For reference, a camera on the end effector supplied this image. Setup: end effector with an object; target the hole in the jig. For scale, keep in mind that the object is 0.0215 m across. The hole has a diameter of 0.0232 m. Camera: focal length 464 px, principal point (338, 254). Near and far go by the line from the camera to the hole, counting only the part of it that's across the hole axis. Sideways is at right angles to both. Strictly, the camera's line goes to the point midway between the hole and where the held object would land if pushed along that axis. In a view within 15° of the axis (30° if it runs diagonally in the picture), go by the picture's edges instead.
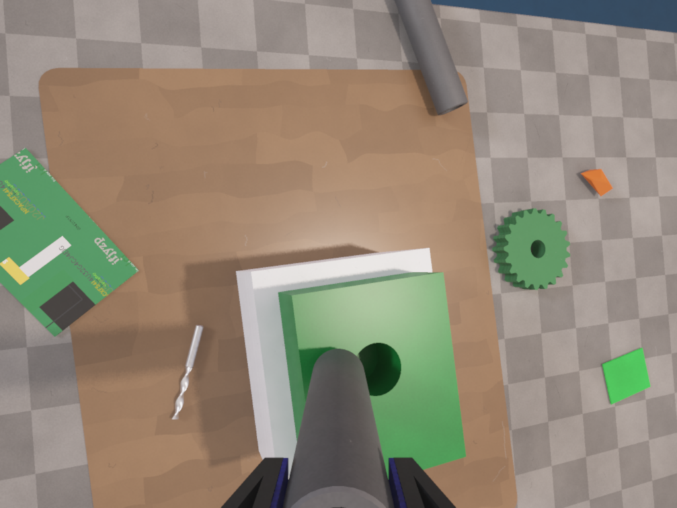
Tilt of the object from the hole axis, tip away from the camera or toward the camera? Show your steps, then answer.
Tip at (338, 374)
50 mm back along its center line: (338, 417)
If it were straight, that would be at (389, 409)
The difference has a component of 37.2 px toward the camera
At about 2.95 px/mm, that's 37.2 / 2.95 = 12.6 mm
Its rear end leans asin(12.6 / 50) = 15° that way, so its tip points away from the camera
Answer: away
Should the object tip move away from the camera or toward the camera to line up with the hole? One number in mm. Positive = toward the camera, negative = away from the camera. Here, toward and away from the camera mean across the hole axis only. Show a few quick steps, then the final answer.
Tip at (338, 374), hole at (377, 369)
Gap along the axis ≈ 5.0 mm
Pushed straight in, it lands at (334, 372)
Its miss has a component of 36.1 px toward the camera
Scale that way ≈ 2.15 px/mm
Offset = 36.1 / 2.15 = 16.8 mm
Answer: -16.8
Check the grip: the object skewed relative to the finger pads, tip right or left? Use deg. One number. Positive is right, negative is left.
0
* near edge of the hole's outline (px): (356, 356)
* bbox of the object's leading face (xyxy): [312, 348, 364, 400]
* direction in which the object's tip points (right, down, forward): [0.00, 0.00, 1.00]
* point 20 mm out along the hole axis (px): (397, 379)
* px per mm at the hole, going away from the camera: 2.1
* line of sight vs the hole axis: 26 degrees
